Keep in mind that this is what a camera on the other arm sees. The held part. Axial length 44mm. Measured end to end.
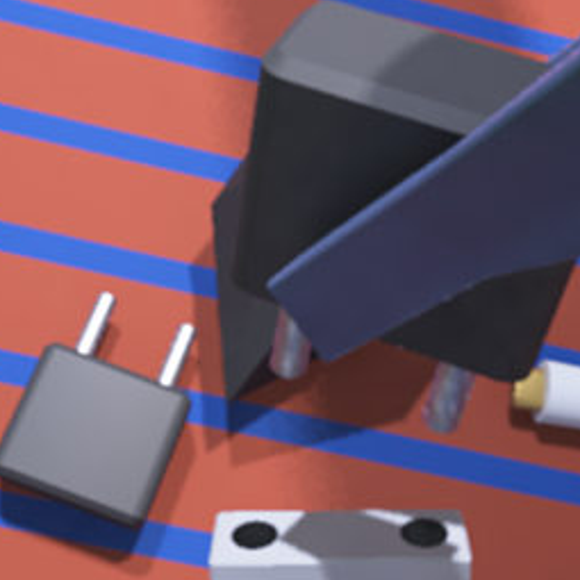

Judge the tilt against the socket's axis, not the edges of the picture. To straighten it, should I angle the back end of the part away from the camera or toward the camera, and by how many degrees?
Away from the camera, 16.8 degrees
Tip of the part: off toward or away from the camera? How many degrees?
Away, 16.8°
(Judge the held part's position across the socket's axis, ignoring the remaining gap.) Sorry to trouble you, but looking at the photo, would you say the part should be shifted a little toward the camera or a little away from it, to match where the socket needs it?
toward
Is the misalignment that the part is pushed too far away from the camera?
Yes
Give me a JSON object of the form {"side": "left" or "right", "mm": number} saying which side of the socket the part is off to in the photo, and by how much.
{"side": "right", "mm": 3}
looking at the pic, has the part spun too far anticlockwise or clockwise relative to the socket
clockwise
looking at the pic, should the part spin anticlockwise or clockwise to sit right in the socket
anticlockwise
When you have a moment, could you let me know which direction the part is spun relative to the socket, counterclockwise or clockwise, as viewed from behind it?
Clockwise
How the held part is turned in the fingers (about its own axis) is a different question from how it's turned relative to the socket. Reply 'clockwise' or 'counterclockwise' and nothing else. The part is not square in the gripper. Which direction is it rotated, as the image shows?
counterclockwise
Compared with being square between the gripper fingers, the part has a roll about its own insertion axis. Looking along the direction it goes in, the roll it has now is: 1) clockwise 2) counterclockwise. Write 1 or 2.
2
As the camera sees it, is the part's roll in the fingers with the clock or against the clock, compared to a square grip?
against the clock
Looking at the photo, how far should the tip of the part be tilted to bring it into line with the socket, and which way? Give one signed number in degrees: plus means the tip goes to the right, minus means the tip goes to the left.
11.1°
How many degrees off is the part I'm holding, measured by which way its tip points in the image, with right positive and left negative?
-11.1°
